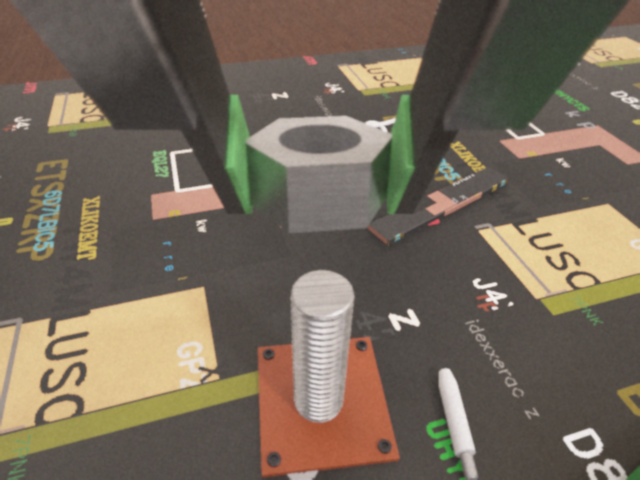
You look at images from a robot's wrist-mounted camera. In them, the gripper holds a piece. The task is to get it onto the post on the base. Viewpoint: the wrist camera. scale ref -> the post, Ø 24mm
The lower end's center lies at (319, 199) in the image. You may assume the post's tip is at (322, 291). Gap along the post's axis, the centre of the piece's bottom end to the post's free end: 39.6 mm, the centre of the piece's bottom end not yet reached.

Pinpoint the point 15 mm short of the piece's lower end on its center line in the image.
(319, 155)
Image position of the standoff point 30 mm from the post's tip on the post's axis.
(324, 230)
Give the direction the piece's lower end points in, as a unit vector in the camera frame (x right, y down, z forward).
[0.00, 0.84, 0.54]
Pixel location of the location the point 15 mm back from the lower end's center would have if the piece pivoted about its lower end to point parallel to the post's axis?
(320, 159)
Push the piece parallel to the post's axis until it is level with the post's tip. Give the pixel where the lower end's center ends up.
(317, 284)
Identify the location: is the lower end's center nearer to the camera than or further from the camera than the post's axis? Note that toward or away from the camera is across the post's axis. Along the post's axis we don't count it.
Further
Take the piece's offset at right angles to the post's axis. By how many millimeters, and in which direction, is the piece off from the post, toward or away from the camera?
3.5 mm away from the camera
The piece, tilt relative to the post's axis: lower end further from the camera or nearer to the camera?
Nearer
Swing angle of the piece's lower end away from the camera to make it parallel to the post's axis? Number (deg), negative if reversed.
9.3
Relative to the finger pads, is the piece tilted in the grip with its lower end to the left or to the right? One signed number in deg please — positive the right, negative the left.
0.0
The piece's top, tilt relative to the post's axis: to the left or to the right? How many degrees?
1.3° left
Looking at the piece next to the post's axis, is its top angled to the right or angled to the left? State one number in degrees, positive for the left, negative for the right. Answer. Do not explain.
1.3
